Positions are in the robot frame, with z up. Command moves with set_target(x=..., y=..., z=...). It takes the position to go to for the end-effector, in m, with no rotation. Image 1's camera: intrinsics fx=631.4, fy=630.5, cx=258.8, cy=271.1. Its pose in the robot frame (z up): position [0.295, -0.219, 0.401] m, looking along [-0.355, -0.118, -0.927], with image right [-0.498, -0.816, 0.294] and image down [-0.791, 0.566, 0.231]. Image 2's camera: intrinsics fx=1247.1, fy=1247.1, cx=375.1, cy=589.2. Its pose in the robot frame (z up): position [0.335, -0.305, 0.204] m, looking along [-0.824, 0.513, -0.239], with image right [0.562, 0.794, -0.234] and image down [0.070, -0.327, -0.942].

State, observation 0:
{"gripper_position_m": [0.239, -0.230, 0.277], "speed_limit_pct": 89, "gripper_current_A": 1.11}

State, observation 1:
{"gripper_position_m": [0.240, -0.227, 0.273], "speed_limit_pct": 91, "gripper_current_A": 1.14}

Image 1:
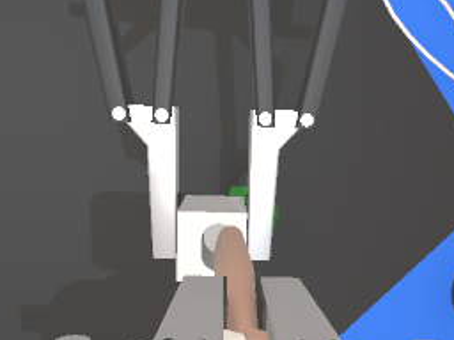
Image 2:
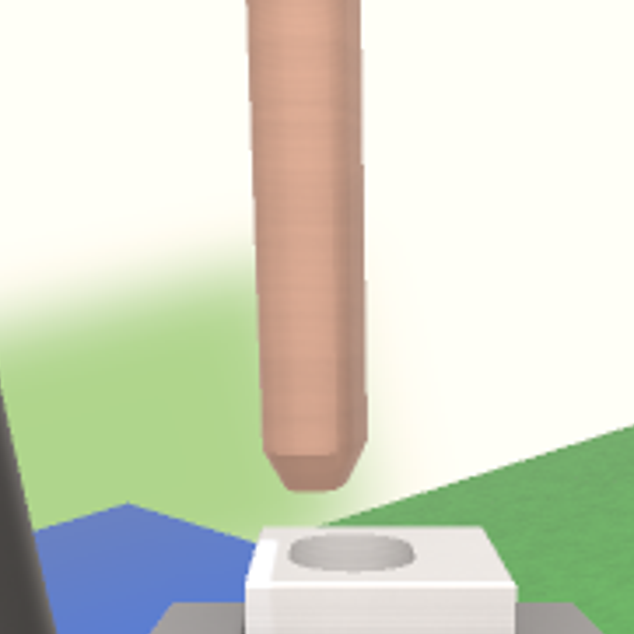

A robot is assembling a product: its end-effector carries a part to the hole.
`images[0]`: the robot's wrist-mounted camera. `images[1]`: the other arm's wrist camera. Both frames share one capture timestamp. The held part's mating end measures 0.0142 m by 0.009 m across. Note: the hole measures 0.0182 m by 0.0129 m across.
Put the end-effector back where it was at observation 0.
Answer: set_target(x=0.239, y=-0.230, z=0.277)
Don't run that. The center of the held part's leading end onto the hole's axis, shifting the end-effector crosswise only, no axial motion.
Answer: set_target(x=0.239, y=-0.222, z=0.272)
